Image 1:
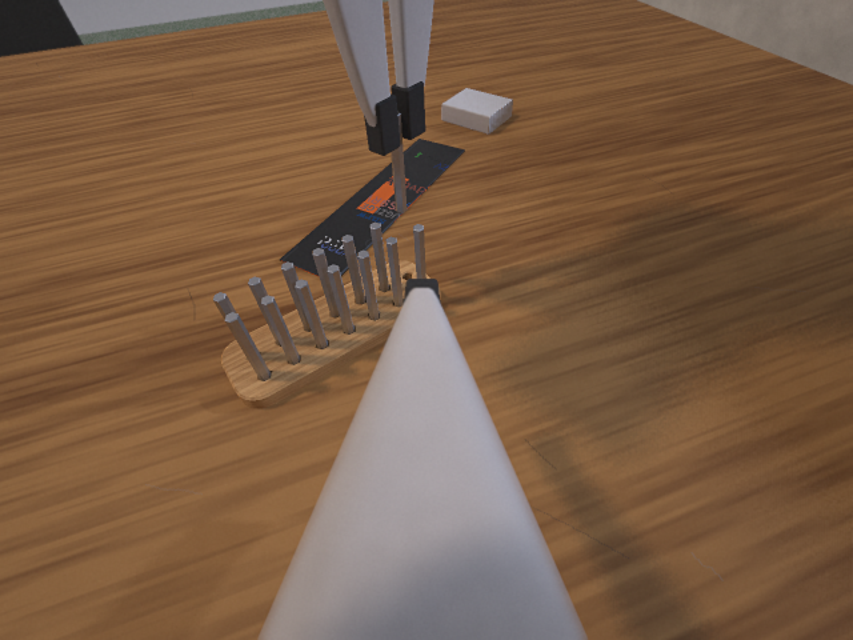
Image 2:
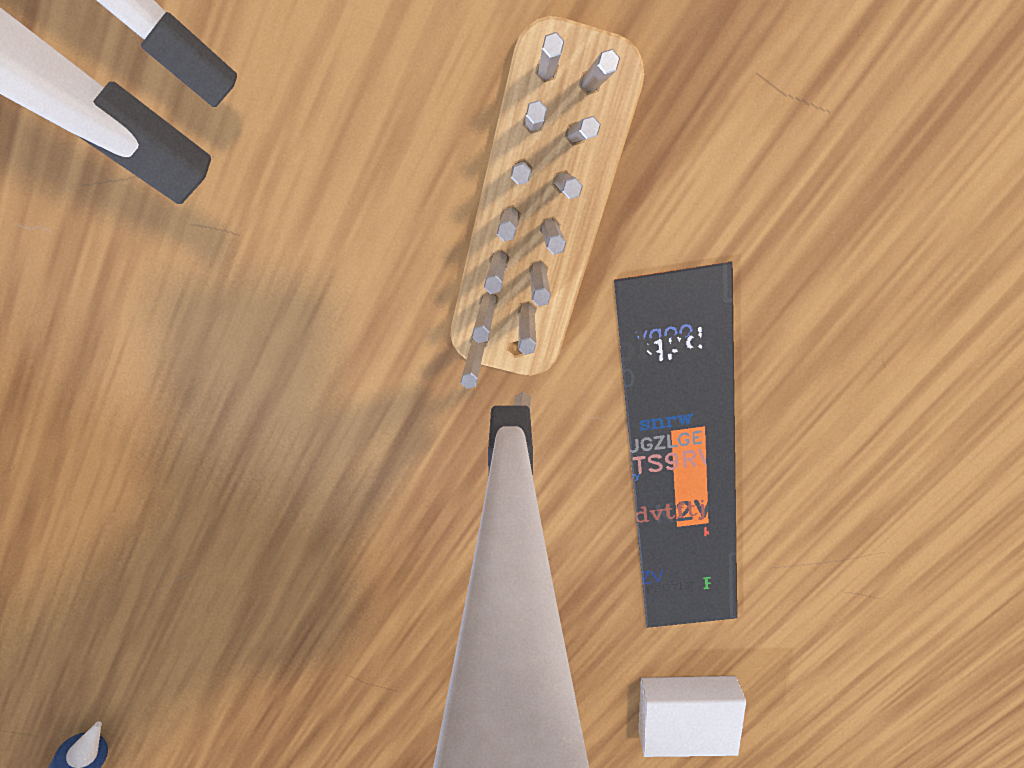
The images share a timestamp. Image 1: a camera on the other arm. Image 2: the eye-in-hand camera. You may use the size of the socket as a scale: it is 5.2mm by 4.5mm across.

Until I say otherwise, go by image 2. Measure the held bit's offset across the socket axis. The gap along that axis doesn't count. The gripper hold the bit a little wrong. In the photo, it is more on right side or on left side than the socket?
Right side
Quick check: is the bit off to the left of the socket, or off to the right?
It's off to the right.
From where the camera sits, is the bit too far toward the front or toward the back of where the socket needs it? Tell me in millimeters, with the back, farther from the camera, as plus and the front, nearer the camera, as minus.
+2.4 mm
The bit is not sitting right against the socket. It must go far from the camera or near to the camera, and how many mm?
Near to the camera, by 2.4 mm.
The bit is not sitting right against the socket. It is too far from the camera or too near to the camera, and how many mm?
Too far from the camera, by 2.4 mm.
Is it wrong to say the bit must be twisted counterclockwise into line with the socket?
Yes
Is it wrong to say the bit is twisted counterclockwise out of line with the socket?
No
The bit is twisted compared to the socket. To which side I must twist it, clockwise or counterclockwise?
Clockwise
